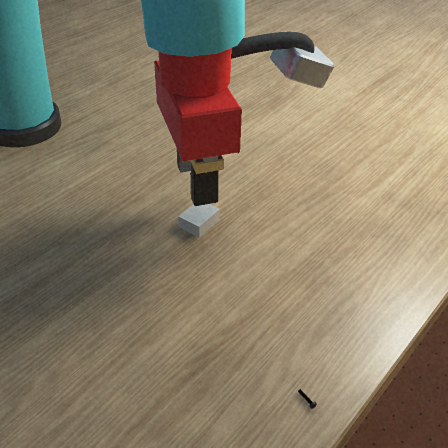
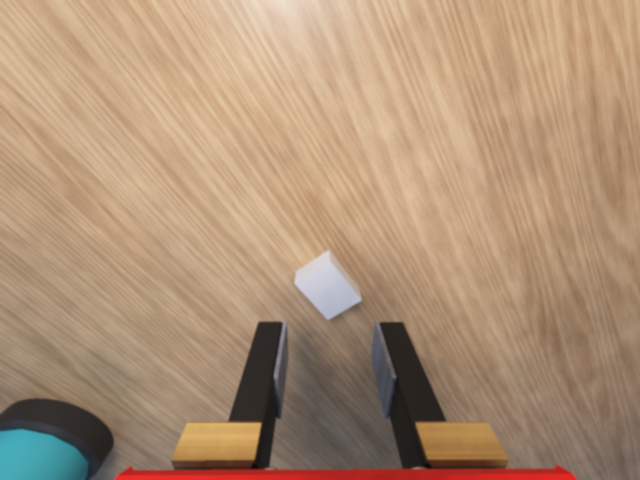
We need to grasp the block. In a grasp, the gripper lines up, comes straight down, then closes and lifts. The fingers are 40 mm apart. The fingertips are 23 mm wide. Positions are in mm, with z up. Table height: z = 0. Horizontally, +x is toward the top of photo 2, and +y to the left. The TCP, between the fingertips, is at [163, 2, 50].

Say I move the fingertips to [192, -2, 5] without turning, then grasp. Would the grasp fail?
Yes

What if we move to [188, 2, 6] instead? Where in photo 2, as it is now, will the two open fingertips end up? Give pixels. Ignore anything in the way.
[293, 250] and [361, 251]

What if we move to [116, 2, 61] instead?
[290, 426] and [369, 426]

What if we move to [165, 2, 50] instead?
[287, 336] and [373, 336]

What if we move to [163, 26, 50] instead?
[236, 339] and [321, 340]

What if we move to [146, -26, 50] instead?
[344, 365] and [424, 365]

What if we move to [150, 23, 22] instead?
[256, 320] and [324, 321]

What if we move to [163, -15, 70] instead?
[324, 376] and [423, 376]
